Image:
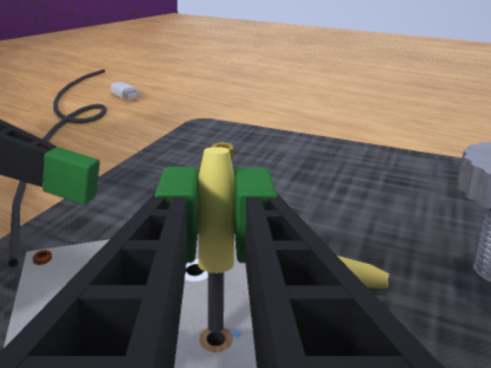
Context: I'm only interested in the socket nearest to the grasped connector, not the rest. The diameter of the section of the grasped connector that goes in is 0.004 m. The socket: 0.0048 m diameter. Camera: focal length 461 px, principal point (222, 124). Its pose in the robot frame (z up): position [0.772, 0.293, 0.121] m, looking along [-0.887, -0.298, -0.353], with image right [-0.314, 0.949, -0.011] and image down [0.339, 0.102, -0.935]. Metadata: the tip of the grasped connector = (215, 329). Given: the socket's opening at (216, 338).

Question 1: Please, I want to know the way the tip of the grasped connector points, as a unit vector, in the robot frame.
[0.15, 0.03, -0.99]

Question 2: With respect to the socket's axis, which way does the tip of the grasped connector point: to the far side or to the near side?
Near side

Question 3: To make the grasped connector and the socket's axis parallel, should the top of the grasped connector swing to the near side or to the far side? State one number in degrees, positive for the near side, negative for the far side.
8
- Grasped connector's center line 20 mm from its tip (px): (216, 255)
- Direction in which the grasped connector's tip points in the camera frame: [-0.01, 0.98, 0.21]
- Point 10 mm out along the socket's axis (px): (215, 306)
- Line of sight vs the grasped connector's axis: 54 deg
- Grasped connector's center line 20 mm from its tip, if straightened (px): (214, 262)
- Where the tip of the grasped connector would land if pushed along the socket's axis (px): (215, 336)
